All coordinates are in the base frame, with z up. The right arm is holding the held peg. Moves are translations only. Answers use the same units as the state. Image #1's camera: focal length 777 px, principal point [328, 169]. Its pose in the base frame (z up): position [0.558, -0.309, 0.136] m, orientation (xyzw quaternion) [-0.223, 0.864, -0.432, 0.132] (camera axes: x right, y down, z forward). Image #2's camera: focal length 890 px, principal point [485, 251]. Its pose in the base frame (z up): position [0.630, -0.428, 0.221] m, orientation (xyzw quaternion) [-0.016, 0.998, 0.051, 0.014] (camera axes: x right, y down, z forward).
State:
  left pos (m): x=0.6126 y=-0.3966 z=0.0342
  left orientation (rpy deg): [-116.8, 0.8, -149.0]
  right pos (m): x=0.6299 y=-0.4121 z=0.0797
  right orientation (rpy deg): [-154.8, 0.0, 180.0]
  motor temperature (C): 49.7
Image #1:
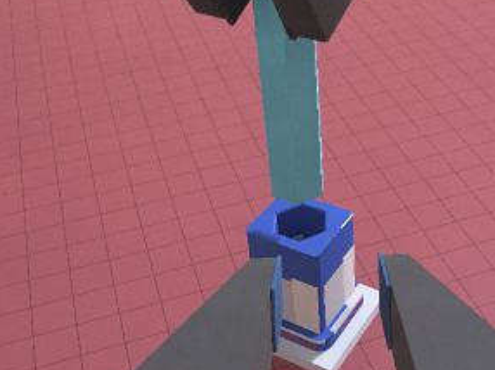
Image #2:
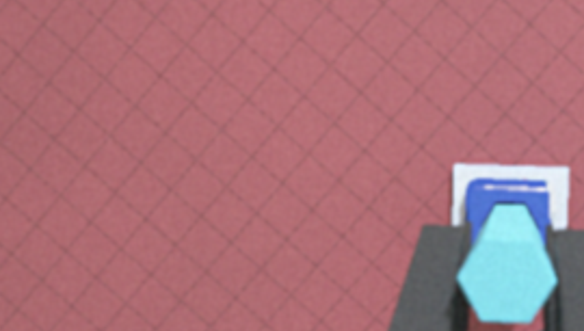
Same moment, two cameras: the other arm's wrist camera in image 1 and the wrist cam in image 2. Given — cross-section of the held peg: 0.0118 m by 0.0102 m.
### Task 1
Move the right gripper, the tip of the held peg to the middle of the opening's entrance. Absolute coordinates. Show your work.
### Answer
Now at x=0.6299 y=-0.4121 z=0.0797
Move by x=0.0000 y=0.0001 z=-0.0089
x: 0.6299 + 0.0000 = 0.6299
y: -0.4121 + 0.0001 = -0.4120
z: 0.0797 - 0.0089 = 0.0708
Final answer: x=0.6299 y=-0.4120 z=0.0708
